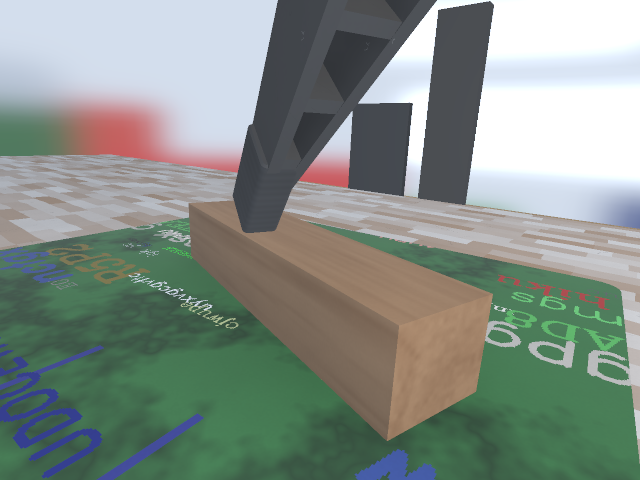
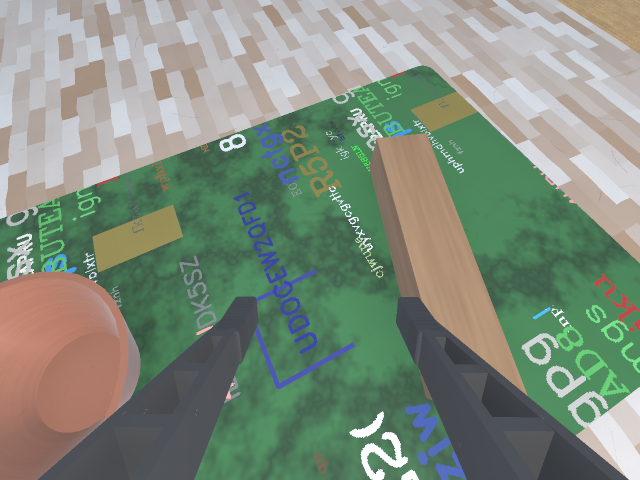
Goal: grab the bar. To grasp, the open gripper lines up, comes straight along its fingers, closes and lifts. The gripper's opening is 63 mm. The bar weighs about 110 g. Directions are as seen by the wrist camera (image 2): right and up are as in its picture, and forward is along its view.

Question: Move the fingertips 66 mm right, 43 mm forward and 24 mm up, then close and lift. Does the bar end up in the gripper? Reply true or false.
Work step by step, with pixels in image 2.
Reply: Open fingertips: (379, 252) and (480, 252)
Their height above the table: 20 mm
Way in: clear.
The fingers overlap it by 20 mm from their tips.
Width at the pads: 38 mm
Once gripped, the pads press on it about 5° from head-on.
Weight: about 110 g
Center of mass: (426, 250)
The pads can hold that.
Answer: true
